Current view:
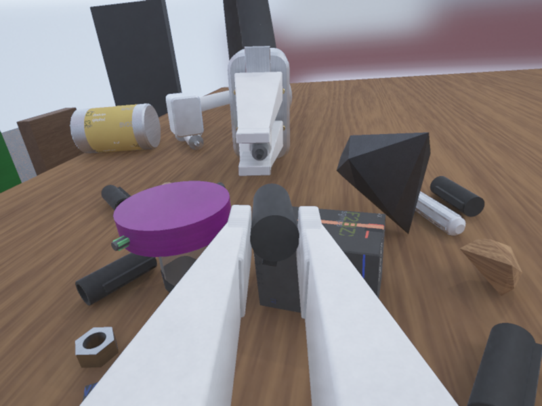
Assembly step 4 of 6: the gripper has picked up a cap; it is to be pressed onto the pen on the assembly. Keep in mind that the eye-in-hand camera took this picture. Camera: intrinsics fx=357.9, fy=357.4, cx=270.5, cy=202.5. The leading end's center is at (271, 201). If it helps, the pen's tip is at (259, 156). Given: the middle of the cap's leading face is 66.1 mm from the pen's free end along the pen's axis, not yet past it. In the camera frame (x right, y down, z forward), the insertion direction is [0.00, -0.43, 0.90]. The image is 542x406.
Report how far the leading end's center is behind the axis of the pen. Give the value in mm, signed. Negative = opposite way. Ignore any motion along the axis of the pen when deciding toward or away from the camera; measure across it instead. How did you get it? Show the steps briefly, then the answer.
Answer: Leading end at (271, 201), pen at (259, 156)
Gap along the axis ≈ 66.1 mm
Pushed straight on, it lands at (271, 154)
Its miss has a component of 3.1 px toward the viewer
Scale that way ≈ 1.61 px/mm
Offset = 3.1 / 1.61 = 1.9 mm
Final answer: -1.9
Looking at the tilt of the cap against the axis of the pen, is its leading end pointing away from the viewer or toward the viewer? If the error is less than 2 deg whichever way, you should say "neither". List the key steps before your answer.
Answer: Leading end at (271, 201)
30 mm back along its center line: (273, 224)
If it were straight, that would be at (271, 236)
The difference has a component of 11.7 px toward the viewer
At about 2.49 px/mm, that's 11.7 / 2.49 = 4.7 mm
Its tail end leans asin(4.7 / 30) = 9° that way, so its leading end points away from the viewer
Final answer: Away
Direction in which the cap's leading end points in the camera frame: [-0.02, -0.28, 0.96]
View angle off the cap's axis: 16 deg
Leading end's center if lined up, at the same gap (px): (254, 204)
